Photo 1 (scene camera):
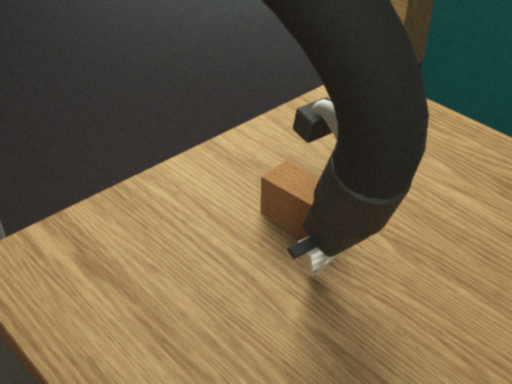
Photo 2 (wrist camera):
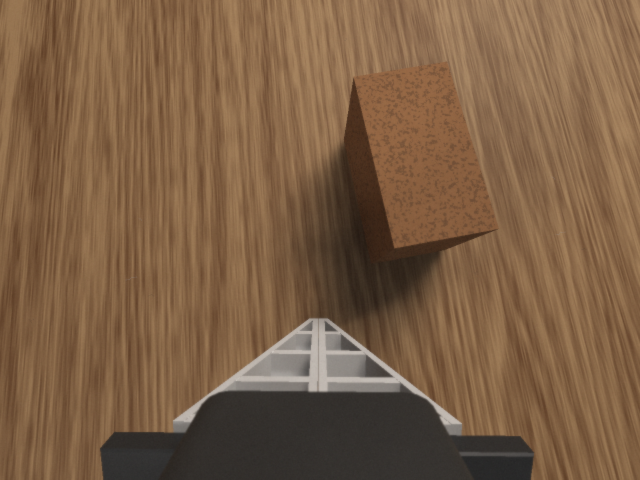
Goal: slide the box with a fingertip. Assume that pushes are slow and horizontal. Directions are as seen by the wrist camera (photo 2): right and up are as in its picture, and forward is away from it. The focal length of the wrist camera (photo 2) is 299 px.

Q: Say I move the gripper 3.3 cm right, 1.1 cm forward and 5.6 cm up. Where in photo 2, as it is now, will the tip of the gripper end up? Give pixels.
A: (381, 215)

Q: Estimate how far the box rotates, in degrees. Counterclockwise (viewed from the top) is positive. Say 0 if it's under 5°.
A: 10
